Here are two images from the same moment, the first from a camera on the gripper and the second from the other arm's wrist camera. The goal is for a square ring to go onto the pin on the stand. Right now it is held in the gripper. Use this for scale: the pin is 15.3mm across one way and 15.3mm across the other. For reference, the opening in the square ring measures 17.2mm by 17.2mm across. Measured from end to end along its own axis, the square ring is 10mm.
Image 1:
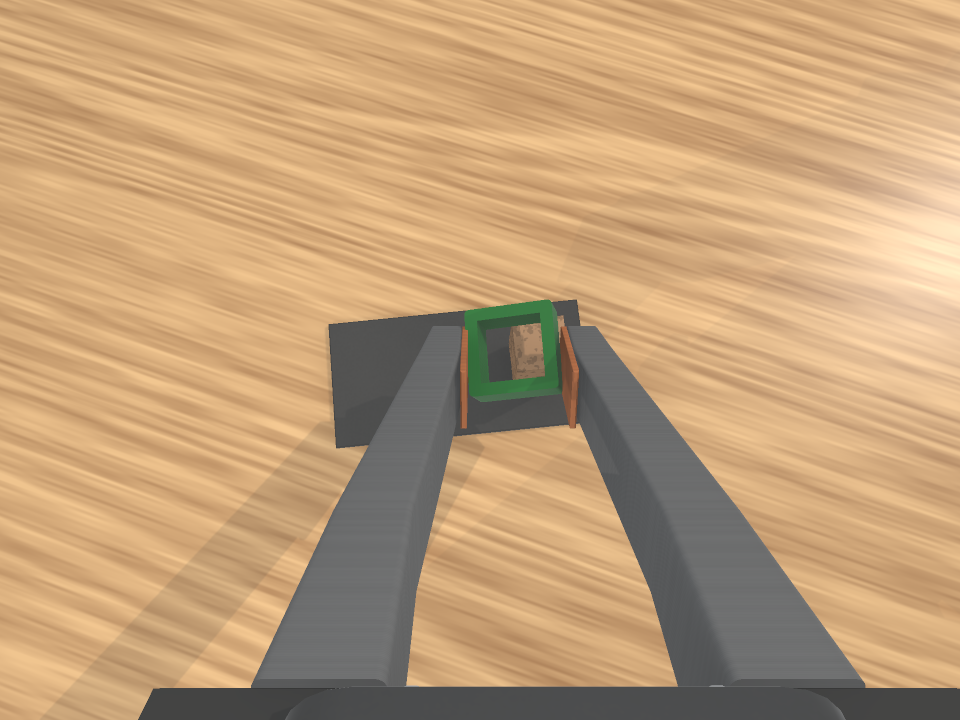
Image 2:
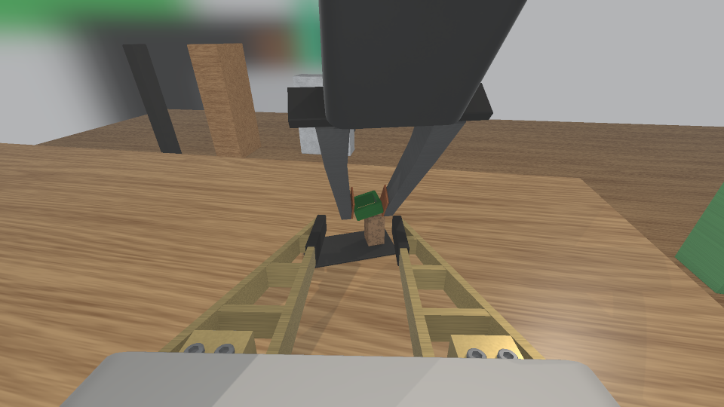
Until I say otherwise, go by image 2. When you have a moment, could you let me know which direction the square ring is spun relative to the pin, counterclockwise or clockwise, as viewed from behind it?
Clockwise
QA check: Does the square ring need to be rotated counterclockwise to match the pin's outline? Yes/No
Yes
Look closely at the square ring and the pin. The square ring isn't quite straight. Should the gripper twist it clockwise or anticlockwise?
anticlockwise
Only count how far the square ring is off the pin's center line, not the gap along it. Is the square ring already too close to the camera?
Yes
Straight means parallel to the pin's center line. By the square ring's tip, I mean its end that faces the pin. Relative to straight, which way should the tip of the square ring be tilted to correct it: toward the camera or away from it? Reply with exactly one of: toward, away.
toward
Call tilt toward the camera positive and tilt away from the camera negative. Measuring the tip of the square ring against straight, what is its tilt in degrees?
-3°
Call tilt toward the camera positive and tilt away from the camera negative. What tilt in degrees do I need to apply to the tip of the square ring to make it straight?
+3°
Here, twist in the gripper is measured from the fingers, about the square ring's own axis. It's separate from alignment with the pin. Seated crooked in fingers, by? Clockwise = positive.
-4°
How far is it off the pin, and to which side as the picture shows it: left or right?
6.0 mm to the left
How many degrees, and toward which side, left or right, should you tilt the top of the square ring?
13 degrees, right
